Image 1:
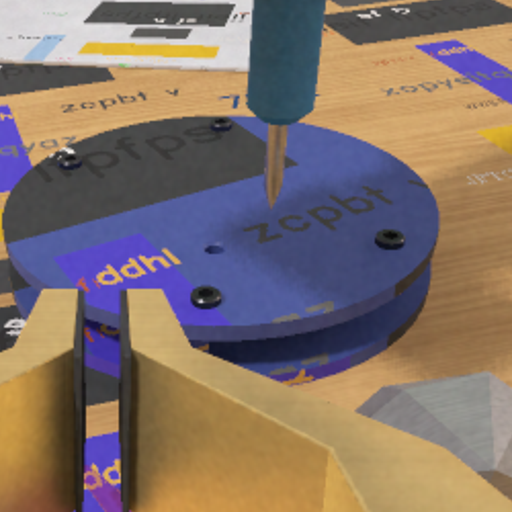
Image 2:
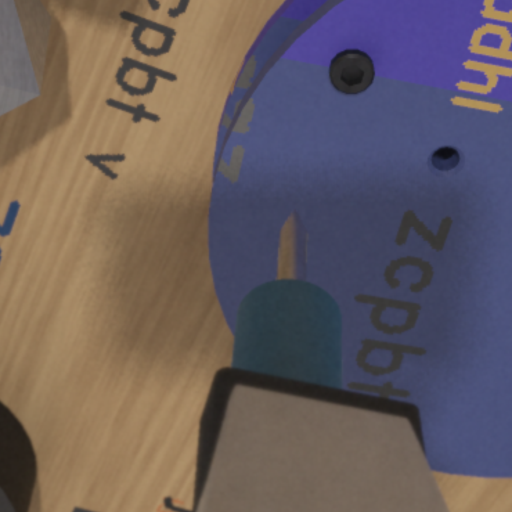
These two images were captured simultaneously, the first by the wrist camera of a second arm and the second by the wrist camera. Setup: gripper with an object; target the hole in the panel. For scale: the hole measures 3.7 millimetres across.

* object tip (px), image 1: (270,209)
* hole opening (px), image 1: (214,247)
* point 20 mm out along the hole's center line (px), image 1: (215,154)
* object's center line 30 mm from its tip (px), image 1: (286,32)
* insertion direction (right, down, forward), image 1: [0.06, 0.83, 0.55]
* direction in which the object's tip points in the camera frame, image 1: [0.03, 0.82, 0.58]
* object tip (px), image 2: (294,210)
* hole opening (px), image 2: (446,161)
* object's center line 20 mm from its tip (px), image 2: (288,329)
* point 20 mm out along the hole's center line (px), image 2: (467,256)
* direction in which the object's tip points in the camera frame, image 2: [0.04, -0.54, 0.84]
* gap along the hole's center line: 18.5 mm
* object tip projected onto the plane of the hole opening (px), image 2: (293,125)
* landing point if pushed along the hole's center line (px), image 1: (266,300)
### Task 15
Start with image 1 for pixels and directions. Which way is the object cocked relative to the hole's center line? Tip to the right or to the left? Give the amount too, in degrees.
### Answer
left, 2 degrees
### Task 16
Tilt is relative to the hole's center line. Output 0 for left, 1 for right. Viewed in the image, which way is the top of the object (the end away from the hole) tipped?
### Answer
1
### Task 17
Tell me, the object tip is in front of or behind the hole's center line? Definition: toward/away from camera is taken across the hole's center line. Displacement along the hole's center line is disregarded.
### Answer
in front
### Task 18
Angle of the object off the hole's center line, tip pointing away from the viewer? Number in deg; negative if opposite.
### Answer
+1
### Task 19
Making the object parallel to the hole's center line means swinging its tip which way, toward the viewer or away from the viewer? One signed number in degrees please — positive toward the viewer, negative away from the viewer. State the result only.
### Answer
+1
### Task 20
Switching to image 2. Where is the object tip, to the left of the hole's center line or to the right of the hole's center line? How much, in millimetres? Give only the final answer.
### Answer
left, 18.5 mm
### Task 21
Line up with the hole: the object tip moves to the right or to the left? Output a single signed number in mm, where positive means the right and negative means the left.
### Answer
+18.5
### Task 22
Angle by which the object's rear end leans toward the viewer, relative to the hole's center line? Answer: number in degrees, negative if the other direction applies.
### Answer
0
